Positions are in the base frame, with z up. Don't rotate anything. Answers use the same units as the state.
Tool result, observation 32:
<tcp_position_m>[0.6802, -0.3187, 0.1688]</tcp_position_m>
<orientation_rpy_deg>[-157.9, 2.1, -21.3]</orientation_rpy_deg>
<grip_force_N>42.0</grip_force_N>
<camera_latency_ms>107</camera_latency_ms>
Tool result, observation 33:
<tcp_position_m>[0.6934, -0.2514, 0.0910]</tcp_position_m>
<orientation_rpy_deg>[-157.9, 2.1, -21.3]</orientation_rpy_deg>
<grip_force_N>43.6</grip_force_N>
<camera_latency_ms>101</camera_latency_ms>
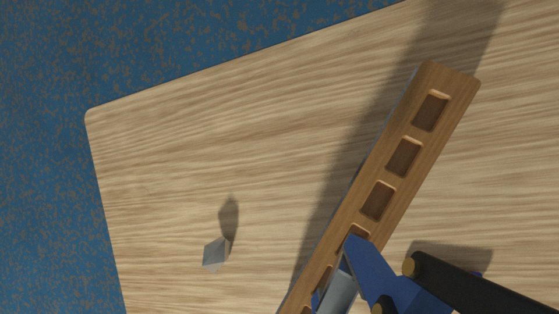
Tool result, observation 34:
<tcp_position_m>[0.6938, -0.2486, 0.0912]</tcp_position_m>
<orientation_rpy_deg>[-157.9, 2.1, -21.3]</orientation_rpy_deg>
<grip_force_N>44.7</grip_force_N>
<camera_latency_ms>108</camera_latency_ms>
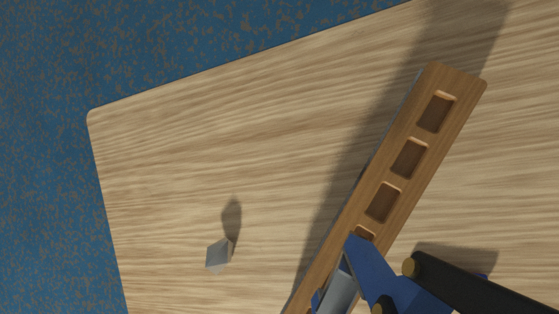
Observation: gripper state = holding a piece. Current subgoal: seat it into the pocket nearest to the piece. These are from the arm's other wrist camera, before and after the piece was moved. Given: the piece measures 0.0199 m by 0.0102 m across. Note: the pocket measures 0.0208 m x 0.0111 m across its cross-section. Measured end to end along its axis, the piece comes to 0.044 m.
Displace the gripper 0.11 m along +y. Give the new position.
[0.6938, -0.1386, 0.0912]
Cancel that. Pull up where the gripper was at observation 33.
[0.6934, -0.2514, 0.0910]
